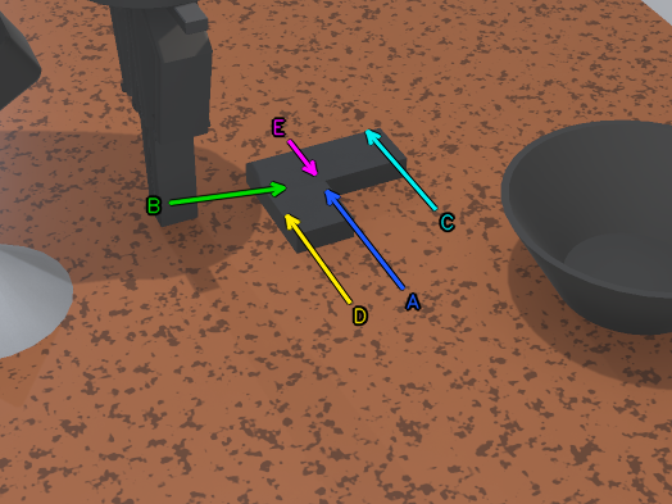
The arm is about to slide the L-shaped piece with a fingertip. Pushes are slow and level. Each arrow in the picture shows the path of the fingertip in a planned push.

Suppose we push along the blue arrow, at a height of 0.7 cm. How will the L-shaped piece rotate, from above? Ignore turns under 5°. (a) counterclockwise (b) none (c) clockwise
b
